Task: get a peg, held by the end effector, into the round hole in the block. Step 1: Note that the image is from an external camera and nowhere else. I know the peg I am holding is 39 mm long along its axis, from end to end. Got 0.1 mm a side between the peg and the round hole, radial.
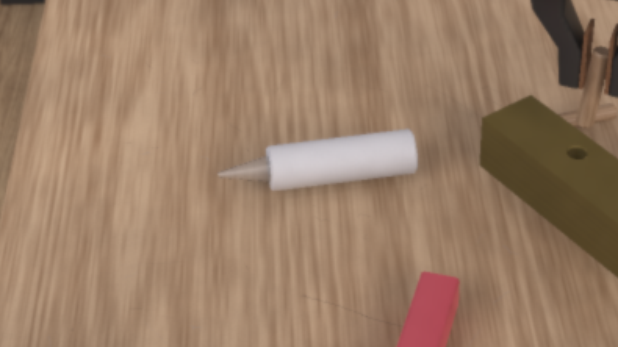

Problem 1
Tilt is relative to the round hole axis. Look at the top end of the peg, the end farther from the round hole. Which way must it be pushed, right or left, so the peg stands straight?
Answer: Left

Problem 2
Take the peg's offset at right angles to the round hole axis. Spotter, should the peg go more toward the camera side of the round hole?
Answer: Yes

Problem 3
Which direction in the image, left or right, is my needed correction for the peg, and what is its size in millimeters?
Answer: Left, 1.6 mm

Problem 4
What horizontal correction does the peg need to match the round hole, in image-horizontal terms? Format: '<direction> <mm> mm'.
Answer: left 1.6 mm

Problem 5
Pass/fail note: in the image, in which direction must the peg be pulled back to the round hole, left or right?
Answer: Left
